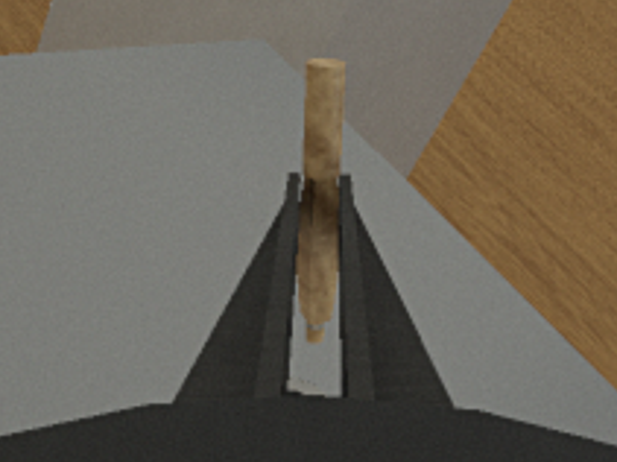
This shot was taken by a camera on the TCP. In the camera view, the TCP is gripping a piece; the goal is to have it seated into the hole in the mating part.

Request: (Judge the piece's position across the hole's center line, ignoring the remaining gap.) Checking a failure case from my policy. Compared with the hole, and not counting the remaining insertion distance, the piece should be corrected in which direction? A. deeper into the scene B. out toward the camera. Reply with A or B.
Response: B

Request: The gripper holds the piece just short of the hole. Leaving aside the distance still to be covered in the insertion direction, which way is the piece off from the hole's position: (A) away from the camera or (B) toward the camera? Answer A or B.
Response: A

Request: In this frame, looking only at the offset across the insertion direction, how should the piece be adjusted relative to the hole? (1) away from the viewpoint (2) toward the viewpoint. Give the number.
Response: 2

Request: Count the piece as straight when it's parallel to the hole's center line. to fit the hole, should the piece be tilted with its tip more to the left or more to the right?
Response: left
